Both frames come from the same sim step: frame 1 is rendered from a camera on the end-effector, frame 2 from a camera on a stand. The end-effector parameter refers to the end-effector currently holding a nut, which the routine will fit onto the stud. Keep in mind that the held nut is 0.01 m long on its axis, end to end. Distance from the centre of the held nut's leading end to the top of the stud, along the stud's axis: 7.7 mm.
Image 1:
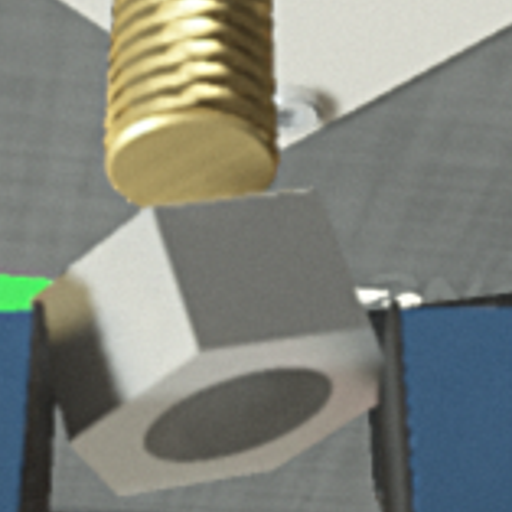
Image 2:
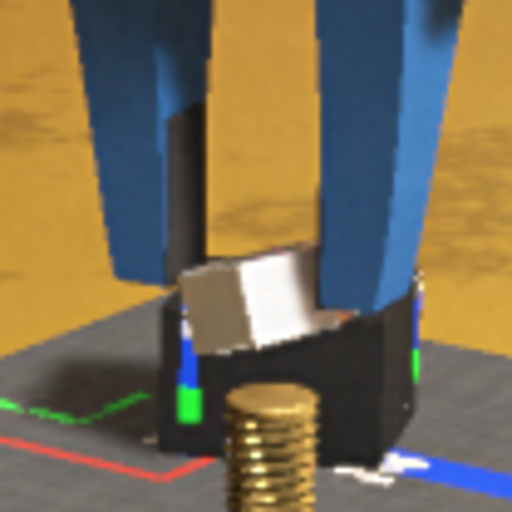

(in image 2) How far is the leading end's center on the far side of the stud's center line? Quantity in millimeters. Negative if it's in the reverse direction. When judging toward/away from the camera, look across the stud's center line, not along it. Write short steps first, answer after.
Image 2: leading end at [276, 335], stud at [271, 396]
Image 1: leading end at [191, 276], stud at [191, 170]
Let g be the gap along the axis, d the offset away from image 2's camera, and s the offset to the right in image 2
s ≈ 0.5 mm
In image 2 it looks 7.7 mm out along the axis: 0.95 g + 0.3 d = 7.7
In image 1 it looks 0.0 mm across the axis (right is positive): 0.45 d - 0.89 s = 0.0
Solving: g = 7.8 mm, d = 1.0 mm
So: 1.0
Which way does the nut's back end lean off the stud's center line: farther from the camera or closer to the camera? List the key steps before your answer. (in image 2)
If it were straight, the nut would be seen about 73° from end-on
It's seen about 85° from end-on
Its back end leans 85 - 73 = 12° farther from the camera, so its leading end points closer to the camera
So: farther
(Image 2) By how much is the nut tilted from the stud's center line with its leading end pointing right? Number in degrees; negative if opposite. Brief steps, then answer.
Leading end at [276, 335]
10 mm back along its center line: [260, 256]
If it were straight, that would be at [278, 257]
The difference has a component of 17.9 px left
At about 7.95 px/mm, that's 17.9 / 7.95 = 2.3 mm
Its back end leans asin(2.3 / 10) = 13° that way, so its leading end points right
So: 13
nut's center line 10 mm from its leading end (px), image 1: [238, 413]
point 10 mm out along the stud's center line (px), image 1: [191, 297]
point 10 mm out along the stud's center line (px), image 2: [273, 319]
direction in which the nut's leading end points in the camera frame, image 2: [0.23, 0.94, 0.25]
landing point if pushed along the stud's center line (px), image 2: [275, 393]
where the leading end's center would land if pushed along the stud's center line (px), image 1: [192, 180]
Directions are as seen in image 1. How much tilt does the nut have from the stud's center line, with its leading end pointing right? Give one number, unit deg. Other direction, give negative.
-17
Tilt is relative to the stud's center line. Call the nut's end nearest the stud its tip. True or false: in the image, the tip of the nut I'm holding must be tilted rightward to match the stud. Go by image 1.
True
